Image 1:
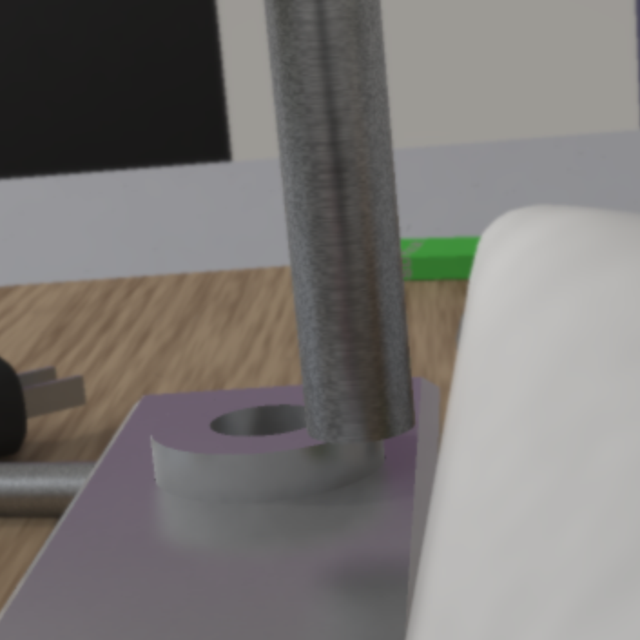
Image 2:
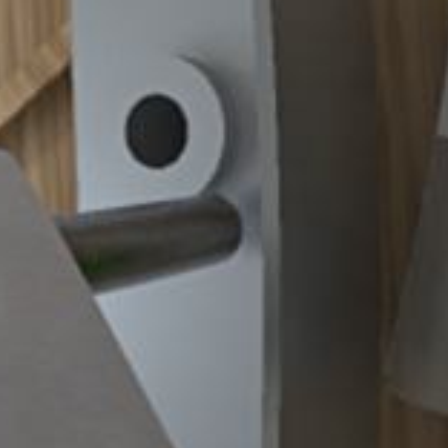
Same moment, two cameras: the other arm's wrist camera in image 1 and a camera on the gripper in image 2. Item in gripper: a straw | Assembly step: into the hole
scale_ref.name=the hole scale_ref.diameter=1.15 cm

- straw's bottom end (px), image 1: x=361, y=426
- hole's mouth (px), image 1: x=266, y=420
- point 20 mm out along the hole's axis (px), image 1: x=247, y=225
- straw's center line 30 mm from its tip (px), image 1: x=331, y=104
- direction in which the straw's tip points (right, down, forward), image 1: [0.08, 0.96, 0.27]
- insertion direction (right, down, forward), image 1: [0.07, 0.96, 0.26]
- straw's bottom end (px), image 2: x=211, y=229
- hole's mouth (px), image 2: x=156, y=131
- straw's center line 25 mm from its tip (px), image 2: x=112, y=249
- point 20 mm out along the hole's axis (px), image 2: x=78, y=131
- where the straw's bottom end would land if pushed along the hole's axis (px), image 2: x=220, y=227
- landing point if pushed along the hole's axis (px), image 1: x=363, y=454

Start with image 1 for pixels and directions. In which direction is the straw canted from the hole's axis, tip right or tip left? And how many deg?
right, 0.5°

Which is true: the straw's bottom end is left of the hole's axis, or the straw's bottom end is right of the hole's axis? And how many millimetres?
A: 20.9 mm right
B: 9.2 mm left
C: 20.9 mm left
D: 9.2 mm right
D

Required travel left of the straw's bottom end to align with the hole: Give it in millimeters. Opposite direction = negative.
9.2

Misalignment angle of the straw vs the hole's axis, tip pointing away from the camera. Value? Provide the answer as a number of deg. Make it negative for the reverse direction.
0.9

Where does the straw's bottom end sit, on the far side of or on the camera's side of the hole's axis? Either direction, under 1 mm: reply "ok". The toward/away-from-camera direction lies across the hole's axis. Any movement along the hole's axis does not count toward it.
camera's side

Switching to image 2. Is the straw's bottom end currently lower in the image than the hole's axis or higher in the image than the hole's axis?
lower

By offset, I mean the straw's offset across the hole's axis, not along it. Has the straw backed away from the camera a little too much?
No
